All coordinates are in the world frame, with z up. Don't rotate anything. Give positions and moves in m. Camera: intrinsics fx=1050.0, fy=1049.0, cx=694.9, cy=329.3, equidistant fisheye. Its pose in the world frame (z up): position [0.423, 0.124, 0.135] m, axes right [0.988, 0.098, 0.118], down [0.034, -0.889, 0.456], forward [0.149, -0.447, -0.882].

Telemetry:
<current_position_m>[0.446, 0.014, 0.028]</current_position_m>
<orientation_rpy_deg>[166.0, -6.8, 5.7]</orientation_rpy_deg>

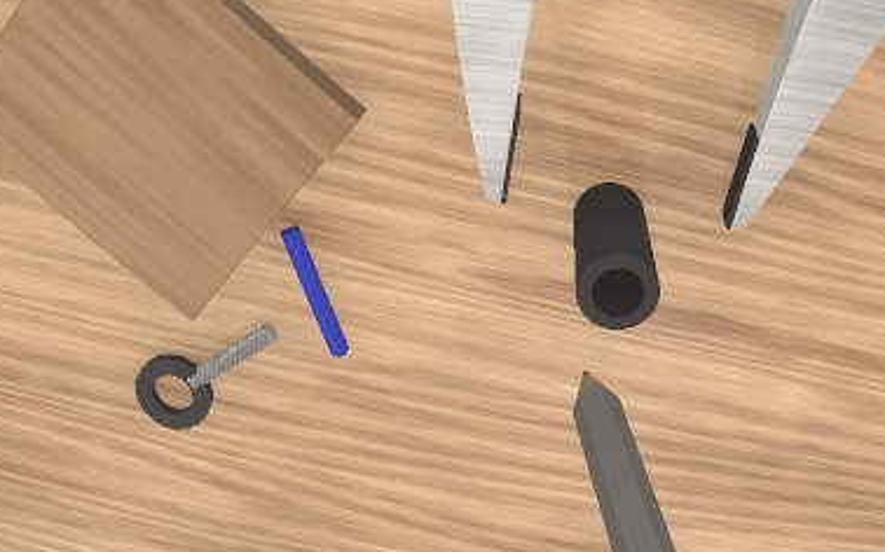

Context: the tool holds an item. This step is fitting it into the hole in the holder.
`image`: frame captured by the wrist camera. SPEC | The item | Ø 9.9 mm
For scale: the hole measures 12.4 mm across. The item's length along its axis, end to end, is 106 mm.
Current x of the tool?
0.446
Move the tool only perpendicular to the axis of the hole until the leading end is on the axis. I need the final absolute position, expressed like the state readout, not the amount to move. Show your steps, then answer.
Now at [0.446, 0.014, 0.028]
Move by [0.008, 0.008, 0.000]
x: 0.446 + 0.008 = 0.454
y: 0.014 + 0.008 = 0.022
z: 0.028 + 0.000 = 0.028
Answer: [0.454, 0.022, 0.028]
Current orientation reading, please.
[166.0, -6.8, 5.7]
